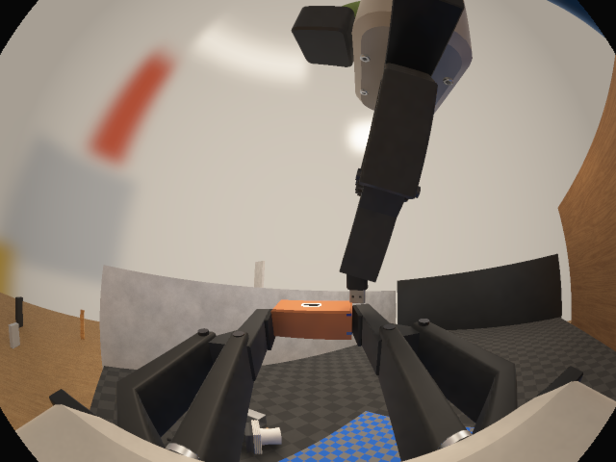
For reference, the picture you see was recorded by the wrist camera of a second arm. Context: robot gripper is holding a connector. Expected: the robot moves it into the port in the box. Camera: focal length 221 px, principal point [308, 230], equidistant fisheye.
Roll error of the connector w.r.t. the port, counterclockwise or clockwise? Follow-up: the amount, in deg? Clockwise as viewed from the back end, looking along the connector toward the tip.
Can't tell exactly from this view: probably between 20 degrees clockwise and 9 degrees counterclockwise. A closer look or another angle would help.

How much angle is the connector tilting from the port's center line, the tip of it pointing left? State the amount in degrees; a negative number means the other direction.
1

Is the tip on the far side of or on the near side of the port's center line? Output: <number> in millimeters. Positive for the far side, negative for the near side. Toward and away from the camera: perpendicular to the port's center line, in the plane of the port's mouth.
-4.5

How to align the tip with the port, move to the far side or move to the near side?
far side

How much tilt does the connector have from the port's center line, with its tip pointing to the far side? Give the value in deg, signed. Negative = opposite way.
-7

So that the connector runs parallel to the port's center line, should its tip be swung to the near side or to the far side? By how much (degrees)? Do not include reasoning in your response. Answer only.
far side, 7 degrees

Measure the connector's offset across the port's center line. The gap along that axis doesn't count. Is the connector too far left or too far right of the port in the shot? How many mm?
Right, 23.4 mm

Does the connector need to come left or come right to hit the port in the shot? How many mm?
Left, 23.4 mm

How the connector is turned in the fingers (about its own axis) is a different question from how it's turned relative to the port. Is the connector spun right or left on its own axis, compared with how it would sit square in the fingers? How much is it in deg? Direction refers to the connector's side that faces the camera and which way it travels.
Unclear from this view: probably between 38 degrees left and 10 degrees left. A closer look or another angle would help.

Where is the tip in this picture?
[357, 302]

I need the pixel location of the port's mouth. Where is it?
[311, 304]

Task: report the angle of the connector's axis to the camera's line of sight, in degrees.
74 degrees

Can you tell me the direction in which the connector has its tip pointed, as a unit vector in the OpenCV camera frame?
[0.04, 1.00, -0.06]

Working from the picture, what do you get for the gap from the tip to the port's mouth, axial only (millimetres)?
2.0 mm

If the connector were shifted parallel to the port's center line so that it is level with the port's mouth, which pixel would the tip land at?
[357, 306]

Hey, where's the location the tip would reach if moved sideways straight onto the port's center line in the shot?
[311, 301]
